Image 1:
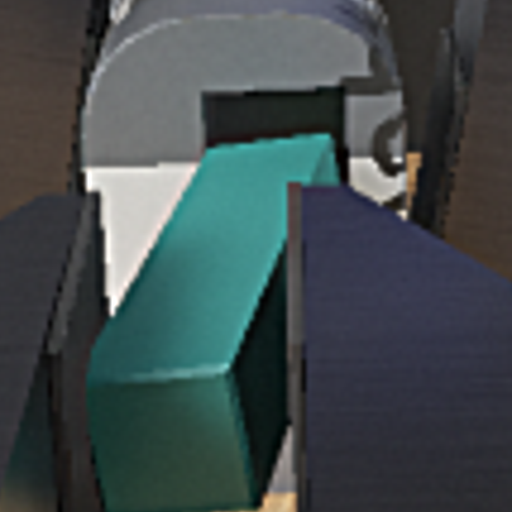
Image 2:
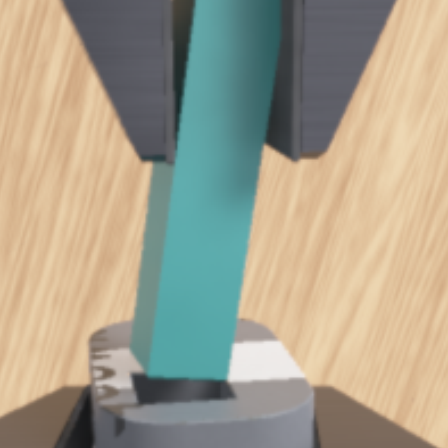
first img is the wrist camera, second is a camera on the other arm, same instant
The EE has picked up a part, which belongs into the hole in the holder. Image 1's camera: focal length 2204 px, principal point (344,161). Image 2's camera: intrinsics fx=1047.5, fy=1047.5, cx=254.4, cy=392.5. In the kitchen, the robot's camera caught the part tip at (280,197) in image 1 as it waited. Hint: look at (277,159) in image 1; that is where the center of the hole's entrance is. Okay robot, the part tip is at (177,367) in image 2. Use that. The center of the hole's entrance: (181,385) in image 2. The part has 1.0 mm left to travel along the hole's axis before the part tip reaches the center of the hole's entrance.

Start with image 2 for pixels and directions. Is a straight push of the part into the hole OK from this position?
Not yet. Swing the part's back end 8.8 degrees left, pivoting on its tip. Roll it 7.9 degrees clockwise, as seen from its back end. Move the part 2.3 mm closer to the camera. Then guide it straight in.
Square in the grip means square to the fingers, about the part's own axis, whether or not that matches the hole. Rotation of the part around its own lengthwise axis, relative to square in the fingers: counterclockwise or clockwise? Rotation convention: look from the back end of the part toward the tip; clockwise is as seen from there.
Counterclockwise
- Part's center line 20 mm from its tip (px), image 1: (227,315)
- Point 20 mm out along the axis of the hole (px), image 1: (276,267)
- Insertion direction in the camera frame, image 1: [-0.03, -0.31, 0.95]
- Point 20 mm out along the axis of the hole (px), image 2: (176,183)
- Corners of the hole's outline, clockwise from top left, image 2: (130,372), (220,367), (235,398), (138,404)
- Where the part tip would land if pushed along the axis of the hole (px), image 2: (177,377)
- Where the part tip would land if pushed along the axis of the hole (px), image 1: (280,192)
